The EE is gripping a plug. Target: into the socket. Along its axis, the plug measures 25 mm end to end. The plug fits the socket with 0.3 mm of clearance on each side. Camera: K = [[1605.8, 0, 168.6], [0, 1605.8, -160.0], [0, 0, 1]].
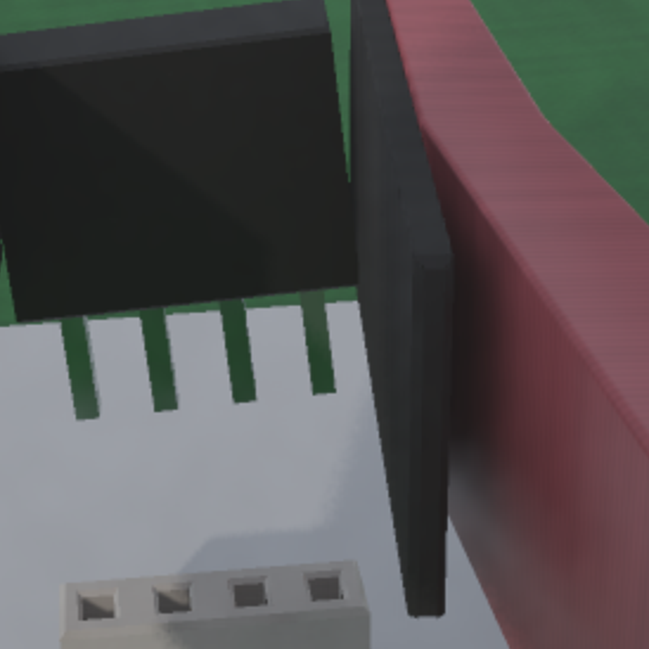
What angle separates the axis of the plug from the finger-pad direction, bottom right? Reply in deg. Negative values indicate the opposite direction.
6
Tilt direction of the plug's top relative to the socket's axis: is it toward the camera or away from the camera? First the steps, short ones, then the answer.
If it were straight, the plug would be seen about 55° from end-on
It's seen about 58° from end-on
Its top leans 58 - 55 = 3° away from the camera, so its bottom points toward the camera
Final answer: away
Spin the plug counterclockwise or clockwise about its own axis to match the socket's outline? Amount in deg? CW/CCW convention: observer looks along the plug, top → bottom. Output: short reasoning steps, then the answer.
Across its bottom, its midline runs from (77, 413) to (335, 386)
Matched to the socket, that would run from (76, 420) to (334, 379)
So it's rolled about 5° clockwise
Final answer: counterclockwise, 5 degrees
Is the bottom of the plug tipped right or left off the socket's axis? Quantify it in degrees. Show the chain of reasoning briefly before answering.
Bottom at (205, 400)
20 mm back along its center line: (163, 112)
If it were straight, that would be at (194, 115)
The difference has a component of 31.0 px left
At about 16.3 px/mm, that's 31.0 / 16.3 = 1.9 mm
Its top leans asin(1.9 / 20) = 5° that way, so its bottom points right
Final answer: right, 5 degrees
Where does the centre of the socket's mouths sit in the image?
(212, 594)
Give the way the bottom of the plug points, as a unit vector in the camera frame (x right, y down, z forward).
[0.13, 0.96, 0.23]
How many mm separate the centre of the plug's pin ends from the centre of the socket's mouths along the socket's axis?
14.8 mm
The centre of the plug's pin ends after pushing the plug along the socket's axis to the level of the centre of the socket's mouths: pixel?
(213, 592)
